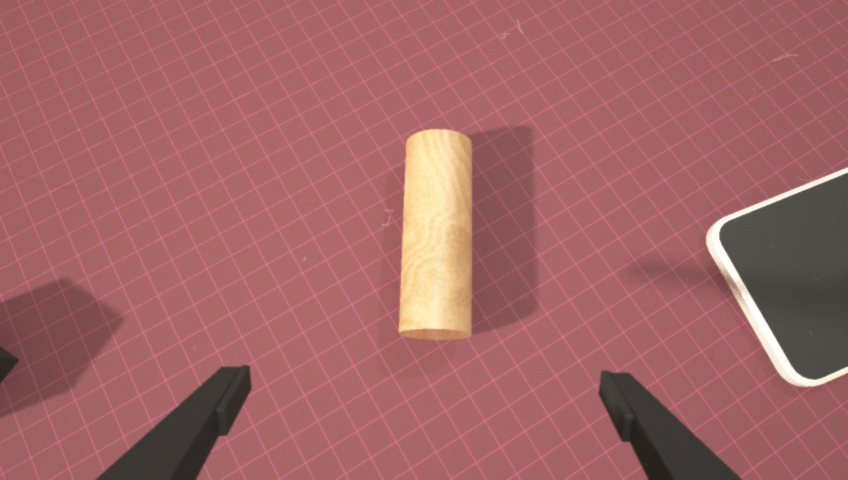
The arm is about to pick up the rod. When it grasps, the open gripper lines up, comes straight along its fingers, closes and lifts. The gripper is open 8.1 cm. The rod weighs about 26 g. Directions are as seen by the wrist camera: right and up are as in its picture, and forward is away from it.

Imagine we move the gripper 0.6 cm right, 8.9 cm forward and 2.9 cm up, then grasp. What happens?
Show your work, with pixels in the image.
Open fingertips: (333, 247) and (546, 250)
Their height above the table: 1.6 cm
Way in: clear.
The fingers overlap it by 1.5 cm from their tips.
Width at the pads: 2.5 cm
Once gripped, the pads press on it about 5° from head-on.
Weight: about 26 g
Center of mass: (437, 235)
The pads can hold that.
Answer: It's held firmly, and lifts cleanly.

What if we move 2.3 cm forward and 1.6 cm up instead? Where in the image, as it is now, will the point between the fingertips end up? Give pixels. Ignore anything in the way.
(424, 301)

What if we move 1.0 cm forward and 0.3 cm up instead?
(424, 356)
